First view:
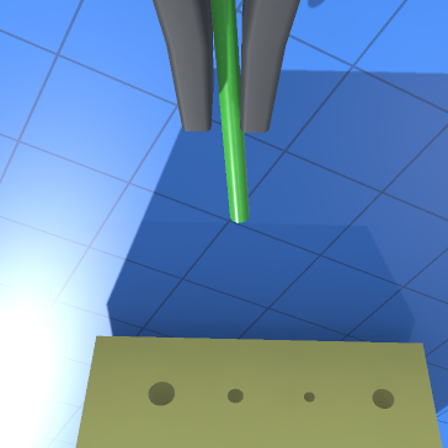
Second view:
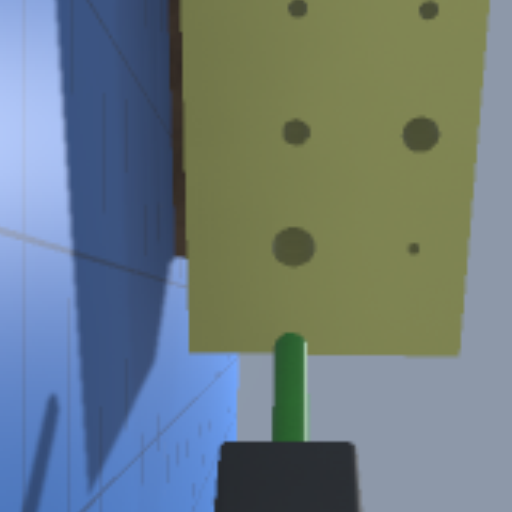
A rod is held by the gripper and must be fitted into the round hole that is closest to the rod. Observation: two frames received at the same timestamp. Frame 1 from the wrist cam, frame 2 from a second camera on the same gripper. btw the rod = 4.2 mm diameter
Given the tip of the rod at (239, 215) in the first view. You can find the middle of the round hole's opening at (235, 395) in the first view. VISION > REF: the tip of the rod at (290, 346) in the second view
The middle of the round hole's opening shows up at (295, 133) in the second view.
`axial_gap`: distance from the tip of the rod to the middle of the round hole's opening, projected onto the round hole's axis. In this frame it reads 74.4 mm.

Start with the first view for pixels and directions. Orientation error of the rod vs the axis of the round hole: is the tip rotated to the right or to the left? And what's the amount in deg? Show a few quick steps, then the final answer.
Tip at (239, 215)
50 mm back along its center line: (223, 14)
If it were straight, that would be at (244, 14)
The difference has a component of 20.3 px to the left
At about 5.92 px/mm, that's 20.3 / 5.92 = 3.4 mm
Its back end leans asin(3.4 / 50) = 4° that way, so its tip points to the right
=> Right, 4°
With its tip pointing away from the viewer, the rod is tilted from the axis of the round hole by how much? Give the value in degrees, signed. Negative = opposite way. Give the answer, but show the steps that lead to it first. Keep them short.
If it were straight, the rod would be seen about 43° from end-on
It's seen about 43° from end-on
Its back end leans 43 - 43 = 0°
=> 0
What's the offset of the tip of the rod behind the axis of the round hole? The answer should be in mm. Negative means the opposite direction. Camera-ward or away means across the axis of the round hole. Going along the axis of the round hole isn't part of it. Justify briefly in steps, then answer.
The first view: tip at (239, 215), round hole at (235, 395)
The second view: tip at (290, 346), round hole at (295, 133)
Let g be the gap along the axis, d the offset away from the first view's camera, and s the offset to the right in the first view
s ≈ 0.1 mm
In the first view it looks 37.2 mm out along the axis: 0.49 g + 0.87 d = 37.2
In the second view it looks -0.8 mm across the axis (right is positive): -1.0 d + 0.02 s = -0.8
Solving: g = 74.5 mm, d = 0.8 mm
=> 0.8
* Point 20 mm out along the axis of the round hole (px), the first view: (236, 356)
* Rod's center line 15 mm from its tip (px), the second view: (290, 416)
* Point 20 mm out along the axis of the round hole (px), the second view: (296, 179)
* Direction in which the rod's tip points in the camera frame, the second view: [0.01, -0.58, 0.81]
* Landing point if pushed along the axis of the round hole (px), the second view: (290, 132)
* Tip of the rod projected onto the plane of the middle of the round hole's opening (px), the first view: (235, 392)
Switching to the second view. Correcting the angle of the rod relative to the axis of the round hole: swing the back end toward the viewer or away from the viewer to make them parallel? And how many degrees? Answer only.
Toward, 4°
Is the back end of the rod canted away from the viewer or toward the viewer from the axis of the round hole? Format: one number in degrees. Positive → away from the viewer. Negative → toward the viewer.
4
